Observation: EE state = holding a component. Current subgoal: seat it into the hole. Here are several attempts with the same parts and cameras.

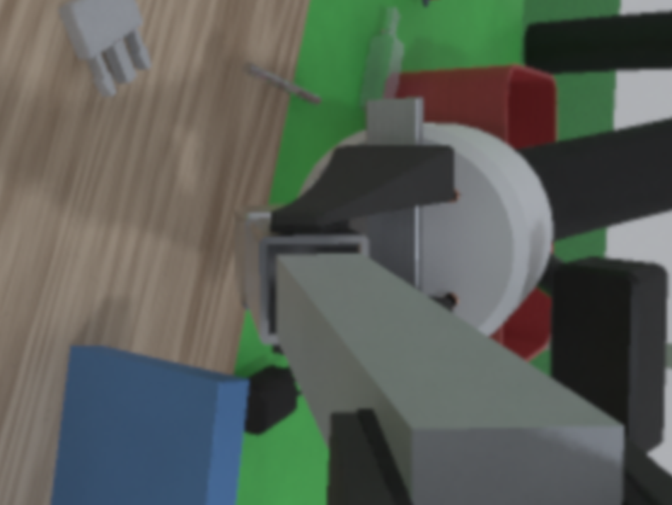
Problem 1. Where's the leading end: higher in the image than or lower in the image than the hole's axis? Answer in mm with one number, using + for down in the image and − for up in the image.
0.0

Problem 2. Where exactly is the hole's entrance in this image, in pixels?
(314, 290)

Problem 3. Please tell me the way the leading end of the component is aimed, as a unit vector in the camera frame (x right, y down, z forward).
[0.00, -0.07, 1.00]

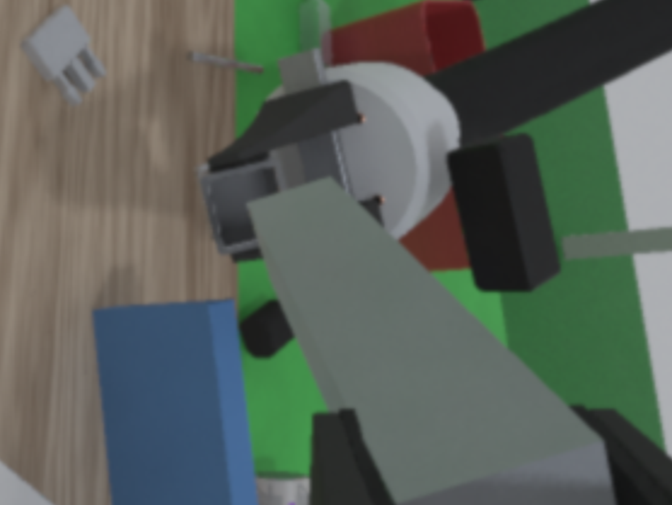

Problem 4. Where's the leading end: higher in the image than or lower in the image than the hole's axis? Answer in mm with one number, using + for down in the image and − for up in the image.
-1.7

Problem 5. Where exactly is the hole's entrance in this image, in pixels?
(248, 207)

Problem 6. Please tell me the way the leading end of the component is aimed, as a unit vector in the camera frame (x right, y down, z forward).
[-0.05, -0.25, 0.97]

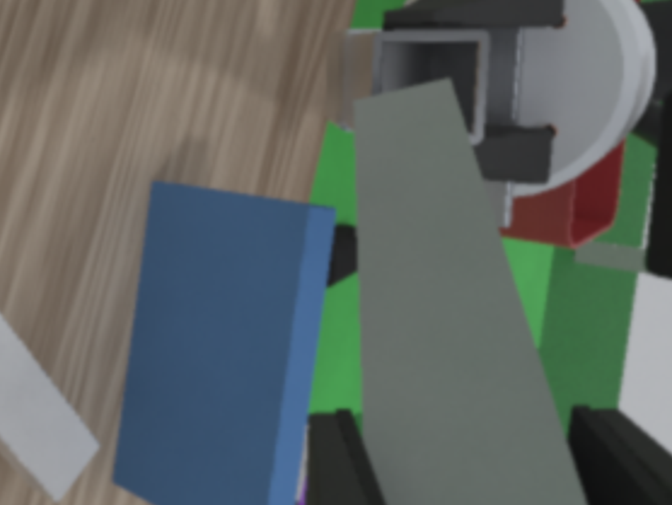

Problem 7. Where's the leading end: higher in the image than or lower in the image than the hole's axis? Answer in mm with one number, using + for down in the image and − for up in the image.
8.2

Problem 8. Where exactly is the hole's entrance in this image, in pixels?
(428, 88)

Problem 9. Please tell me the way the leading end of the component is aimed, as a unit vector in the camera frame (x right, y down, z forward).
[0.18, -0.50, 0.85]

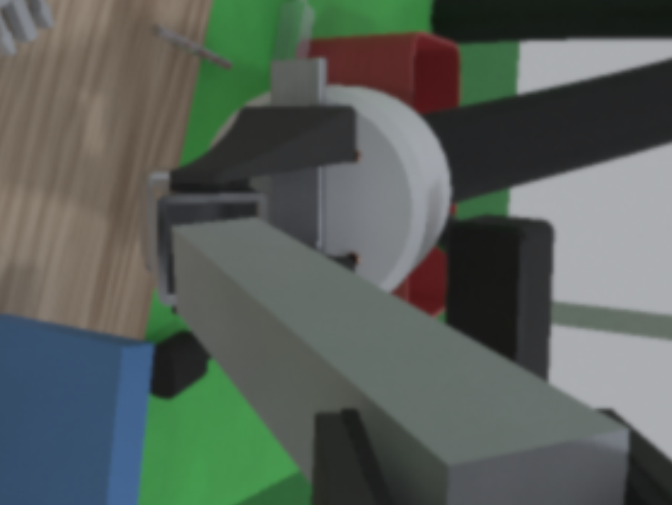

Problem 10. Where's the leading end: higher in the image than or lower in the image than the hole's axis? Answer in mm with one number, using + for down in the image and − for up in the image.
1.8

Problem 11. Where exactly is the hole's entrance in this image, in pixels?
(213, 249)

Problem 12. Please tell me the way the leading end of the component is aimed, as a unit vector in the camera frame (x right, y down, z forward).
[-0.25, -0.16, 0.95]
